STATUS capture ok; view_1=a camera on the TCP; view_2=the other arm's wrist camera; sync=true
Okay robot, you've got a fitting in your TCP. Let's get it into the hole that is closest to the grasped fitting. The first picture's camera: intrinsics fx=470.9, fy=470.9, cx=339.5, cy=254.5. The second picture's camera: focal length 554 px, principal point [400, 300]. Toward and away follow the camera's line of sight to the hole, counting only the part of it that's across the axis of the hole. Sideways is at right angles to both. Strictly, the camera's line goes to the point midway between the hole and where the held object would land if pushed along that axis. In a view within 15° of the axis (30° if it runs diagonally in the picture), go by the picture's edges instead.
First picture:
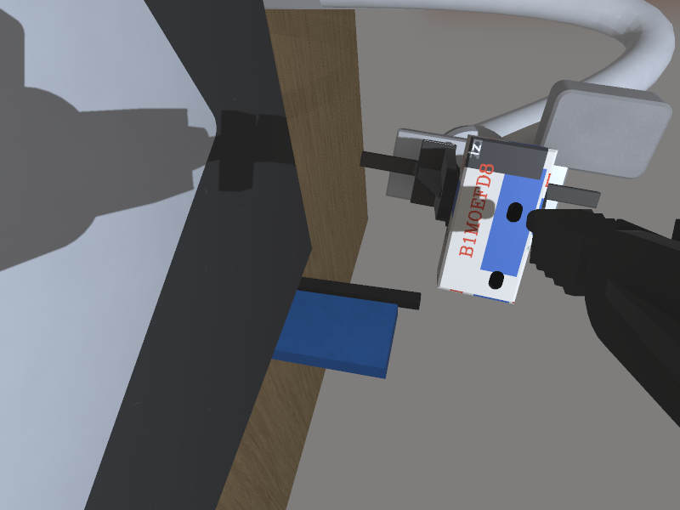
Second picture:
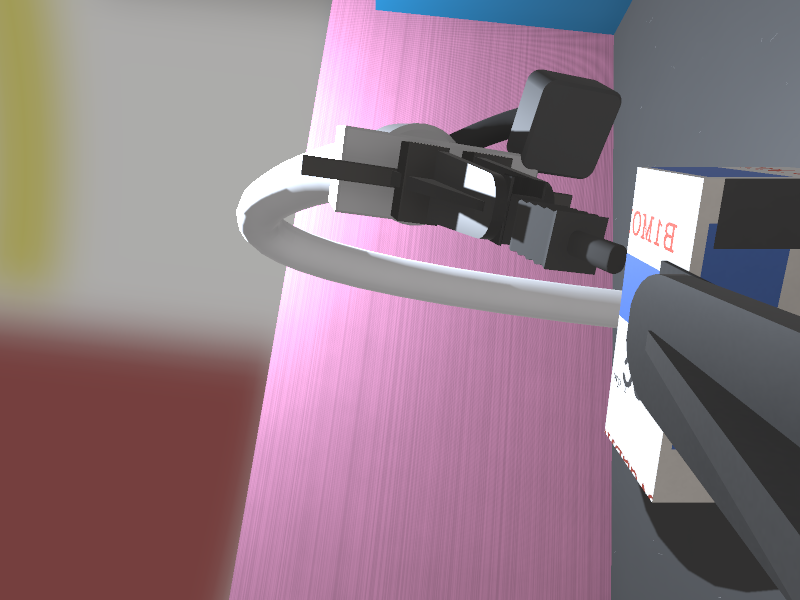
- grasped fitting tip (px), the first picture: [533, 220]
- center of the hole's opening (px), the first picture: [514, 212]
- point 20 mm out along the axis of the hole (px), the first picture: [524, 225]
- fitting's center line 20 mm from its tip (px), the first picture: [563, 239]
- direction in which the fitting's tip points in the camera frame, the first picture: [0.01, -0.30, 0.95]
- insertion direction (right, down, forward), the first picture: [0.20, -0.27, 0.94]
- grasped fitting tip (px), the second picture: [617, 259]
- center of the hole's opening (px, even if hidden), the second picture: [662, 282]
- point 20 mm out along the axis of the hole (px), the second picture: [621, 258]
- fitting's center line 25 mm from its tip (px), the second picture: [561, 237]
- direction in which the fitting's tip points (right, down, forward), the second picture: [0.19, 0.29, -0.94]
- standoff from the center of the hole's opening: 15 mm
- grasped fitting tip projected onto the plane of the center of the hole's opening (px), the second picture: [647, 278]
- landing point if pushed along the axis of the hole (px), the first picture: [525, 211]
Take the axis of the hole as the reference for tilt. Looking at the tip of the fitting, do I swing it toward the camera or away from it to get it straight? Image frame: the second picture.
Toward
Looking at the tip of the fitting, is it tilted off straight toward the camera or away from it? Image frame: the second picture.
Away
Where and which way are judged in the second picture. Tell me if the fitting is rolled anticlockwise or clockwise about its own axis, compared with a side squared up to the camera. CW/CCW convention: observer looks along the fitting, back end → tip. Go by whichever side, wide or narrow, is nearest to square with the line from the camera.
clockwise
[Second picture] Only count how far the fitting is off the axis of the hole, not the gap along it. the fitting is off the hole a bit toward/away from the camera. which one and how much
toward, 3 mm
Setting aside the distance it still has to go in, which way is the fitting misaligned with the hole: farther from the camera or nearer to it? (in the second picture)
Nearer
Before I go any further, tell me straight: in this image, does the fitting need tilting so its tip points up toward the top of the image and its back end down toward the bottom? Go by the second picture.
No
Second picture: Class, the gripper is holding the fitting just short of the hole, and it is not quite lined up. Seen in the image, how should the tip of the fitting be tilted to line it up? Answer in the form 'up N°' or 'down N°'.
down 6°
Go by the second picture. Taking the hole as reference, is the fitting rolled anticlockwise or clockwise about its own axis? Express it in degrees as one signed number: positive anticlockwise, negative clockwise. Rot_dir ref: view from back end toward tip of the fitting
9
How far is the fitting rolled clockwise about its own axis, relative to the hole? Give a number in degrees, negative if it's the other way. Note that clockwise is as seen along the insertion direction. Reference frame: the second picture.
-9
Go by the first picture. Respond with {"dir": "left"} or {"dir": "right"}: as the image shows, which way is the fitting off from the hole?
{"dir": "right"}
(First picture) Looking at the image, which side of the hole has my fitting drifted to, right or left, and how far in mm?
Right, 3 mm
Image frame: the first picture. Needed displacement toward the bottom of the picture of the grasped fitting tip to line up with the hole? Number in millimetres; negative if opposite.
0
